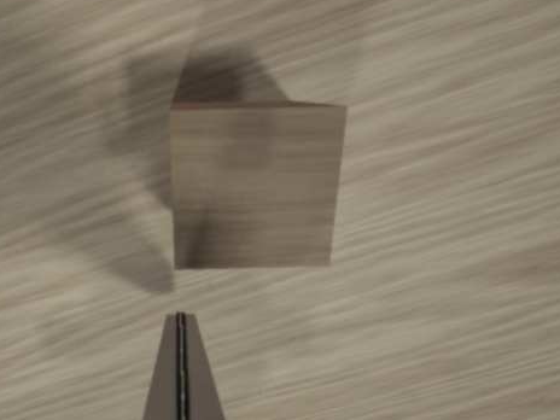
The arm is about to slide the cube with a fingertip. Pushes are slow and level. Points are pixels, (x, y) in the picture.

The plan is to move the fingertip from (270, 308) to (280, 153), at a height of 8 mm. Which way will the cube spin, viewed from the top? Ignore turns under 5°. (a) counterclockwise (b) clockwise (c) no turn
a

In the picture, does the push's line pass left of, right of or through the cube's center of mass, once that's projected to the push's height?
Right of it

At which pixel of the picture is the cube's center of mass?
(240, 174)

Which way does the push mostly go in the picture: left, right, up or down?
up
